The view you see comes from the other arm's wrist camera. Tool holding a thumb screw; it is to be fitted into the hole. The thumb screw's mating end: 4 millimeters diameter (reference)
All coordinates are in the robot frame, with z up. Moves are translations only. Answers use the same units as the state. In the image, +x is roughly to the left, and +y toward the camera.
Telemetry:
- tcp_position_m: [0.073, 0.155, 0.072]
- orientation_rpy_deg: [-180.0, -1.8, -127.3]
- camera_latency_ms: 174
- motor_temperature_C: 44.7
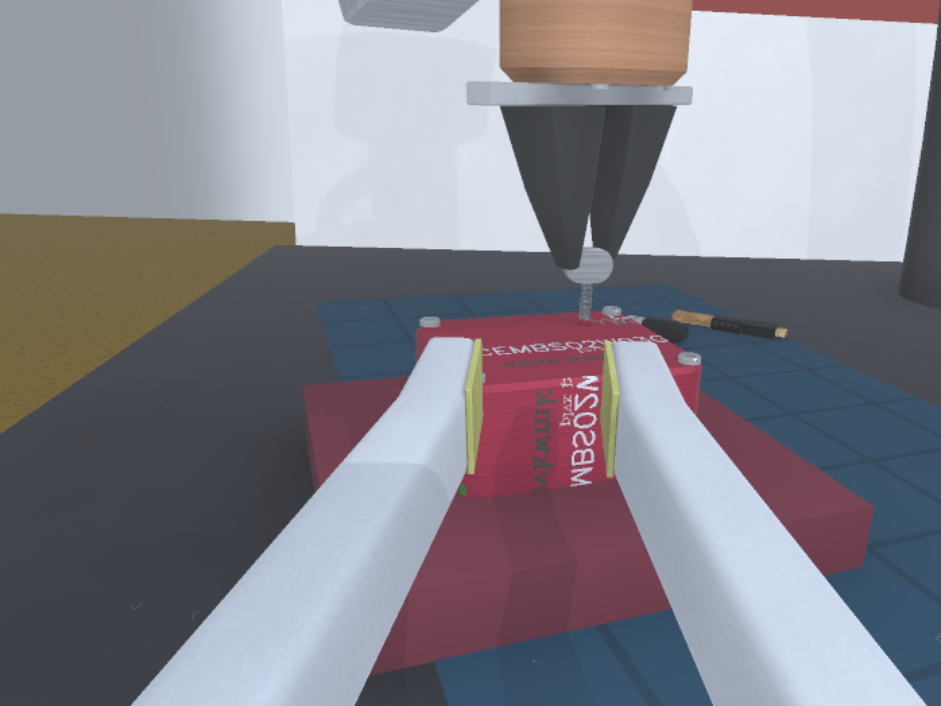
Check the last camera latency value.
174 ms
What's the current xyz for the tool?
[0.073, 0.155, 0.072]
